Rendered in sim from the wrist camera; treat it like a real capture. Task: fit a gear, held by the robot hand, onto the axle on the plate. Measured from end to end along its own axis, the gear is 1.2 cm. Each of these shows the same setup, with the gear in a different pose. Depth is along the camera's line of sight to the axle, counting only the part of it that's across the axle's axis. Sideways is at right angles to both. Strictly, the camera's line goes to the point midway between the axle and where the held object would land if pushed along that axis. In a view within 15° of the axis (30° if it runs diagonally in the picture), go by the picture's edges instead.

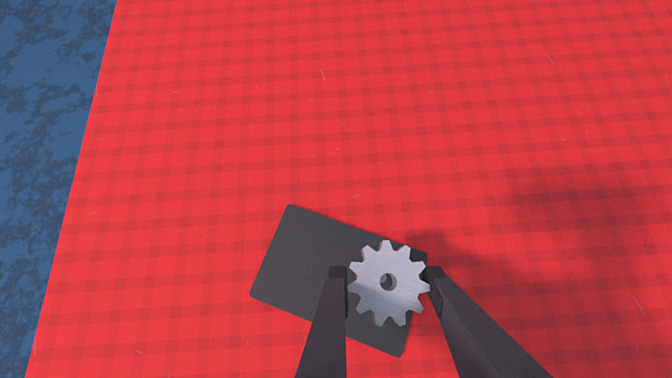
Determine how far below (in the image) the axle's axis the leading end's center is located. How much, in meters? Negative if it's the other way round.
0.0022
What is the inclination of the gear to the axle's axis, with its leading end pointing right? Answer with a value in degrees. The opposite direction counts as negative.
-1
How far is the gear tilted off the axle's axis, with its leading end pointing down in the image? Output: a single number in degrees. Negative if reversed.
-1
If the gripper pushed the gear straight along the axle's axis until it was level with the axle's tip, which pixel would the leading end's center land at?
(381, 281)
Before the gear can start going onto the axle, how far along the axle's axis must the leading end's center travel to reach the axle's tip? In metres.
Unclear from nearly end-on: roughly 0.0100 to 0.0280 m. A side view would settle it.

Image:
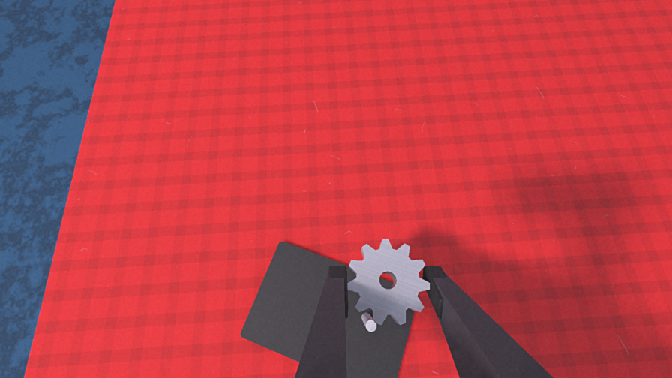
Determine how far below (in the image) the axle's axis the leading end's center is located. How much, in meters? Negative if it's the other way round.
-0.0232
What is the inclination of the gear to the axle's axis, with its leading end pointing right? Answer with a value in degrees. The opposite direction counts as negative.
2
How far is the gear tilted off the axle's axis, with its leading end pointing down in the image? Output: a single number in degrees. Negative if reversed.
3
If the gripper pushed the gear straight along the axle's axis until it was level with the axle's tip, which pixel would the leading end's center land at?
(379, 281)
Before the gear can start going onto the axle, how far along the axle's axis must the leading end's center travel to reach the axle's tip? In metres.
Unclear from nearly end-on: roughly 0.0200 to 0.0390 m. A side view would settle it.

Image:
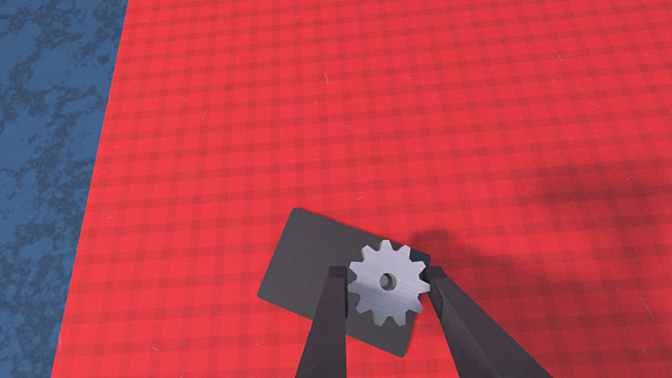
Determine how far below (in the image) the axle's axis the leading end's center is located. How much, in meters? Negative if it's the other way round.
0.0000
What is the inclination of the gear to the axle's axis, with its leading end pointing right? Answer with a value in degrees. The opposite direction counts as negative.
-3
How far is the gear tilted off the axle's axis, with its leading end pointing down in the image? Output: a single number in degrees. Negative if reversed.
0
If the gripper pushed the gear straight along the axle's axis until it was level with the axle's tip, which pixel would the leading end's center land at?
(382, 280)
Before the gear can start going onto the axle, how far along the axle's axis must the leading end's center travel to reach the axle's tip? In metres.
Unclear from nearly end-on: roughly 0.0140 to 0.0330 m. A side view would settle it.

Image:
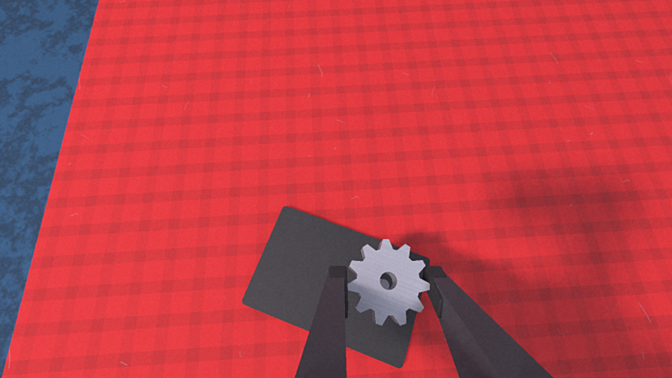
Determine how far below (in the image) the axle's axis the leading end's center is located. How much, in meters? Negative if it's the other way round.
-0.0019
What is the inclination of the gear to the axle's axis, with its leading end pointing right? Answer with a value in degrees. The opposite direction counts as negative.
0
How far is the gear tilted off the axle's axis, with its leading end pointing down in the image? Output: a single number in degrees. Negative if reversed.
2
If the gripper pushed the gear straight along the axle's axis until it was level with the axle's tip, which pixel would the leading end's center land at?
(383, 281)
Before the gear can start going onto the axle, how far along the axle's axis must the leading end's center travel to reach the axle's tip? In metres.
Unclear from nearly end-on: roughly 0.0020 to 0.0190 m. A side view would settle it.

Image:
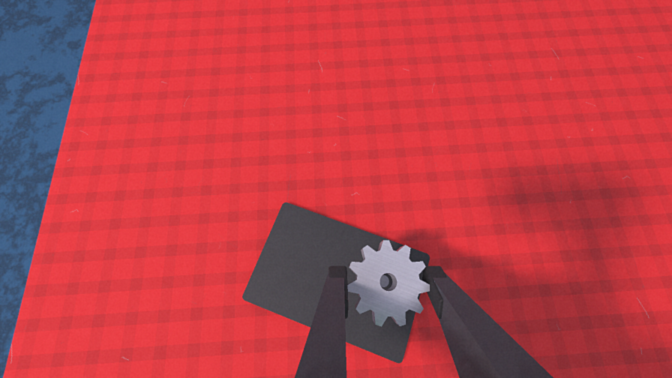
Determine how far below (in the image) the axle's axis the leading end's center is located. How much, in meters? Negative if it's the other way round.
0.0000
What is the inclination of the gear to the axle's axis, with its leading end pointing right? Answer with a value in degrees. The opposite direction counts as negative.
0
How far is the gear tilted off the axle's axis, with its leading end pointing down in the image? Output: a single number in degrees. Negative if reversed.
0
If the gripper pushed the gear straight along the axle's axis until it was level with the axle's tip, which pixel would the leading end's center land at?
(383, 281)
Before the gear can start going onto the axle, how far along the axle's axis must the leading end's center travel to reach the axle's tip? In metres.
Unclear from nearly end-on: roughly 0.0020 to 0.0190 m. A side view would settle it.

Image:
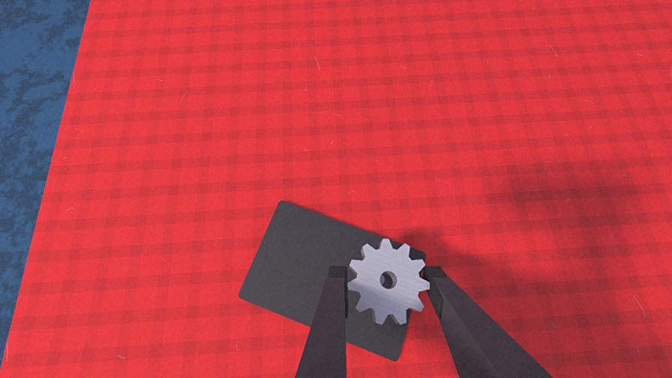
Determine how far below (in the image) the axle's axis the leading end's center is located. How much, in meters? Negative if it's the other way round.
0.0009
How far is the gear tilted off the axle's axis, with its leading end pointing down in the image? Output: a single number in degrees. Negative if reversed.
5
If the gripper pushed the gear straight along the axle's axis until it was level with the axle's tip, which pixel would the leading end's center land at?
(383, 281)
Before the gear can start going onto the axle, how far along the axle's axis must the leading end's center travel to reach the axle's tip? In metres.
Unclear from nearly end-on: roughly 0.0010 to 0.0180 m. A side view would settle it.

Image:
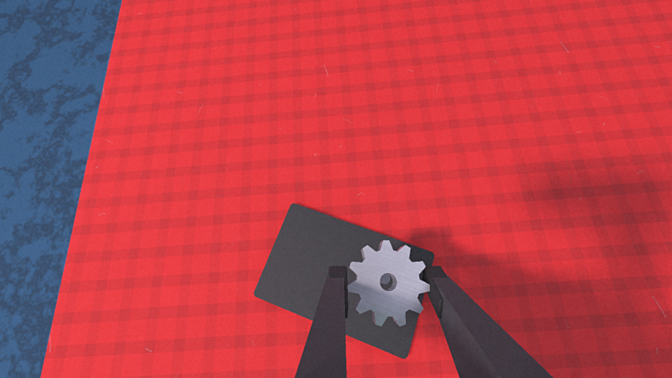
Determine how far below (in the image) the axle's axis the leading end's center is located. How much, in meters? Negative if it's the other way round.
0.0013
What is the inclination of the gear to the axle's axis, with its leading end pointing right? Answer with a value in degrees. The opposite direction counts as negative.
-4
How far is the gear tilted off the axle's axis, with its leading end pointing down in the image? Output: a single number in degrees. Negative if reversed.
0
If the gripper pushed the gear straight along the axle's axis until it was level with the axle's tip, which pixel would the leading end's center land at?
(383, 280)
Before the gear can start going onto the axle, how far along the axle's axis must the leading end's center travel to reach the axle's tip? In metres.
Unclear from nearly end-on: roughly 0.0070 to 0.0240 m. A side view would settle it.

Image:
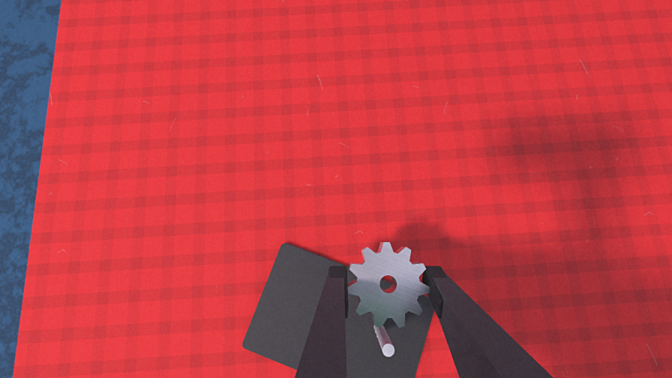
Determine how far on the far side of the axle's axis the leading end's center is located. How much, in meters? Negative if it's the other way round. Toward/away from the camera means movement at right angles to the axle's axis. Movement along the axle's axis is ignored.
-0.0290
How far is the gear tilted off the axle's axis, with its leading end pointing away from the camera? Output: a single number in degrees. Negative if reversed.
2
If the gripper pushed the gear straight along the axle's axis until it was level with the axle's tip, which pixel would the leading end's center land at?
(383, 280)
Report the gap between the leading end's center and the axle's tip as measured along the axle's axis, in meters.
0.0028 m
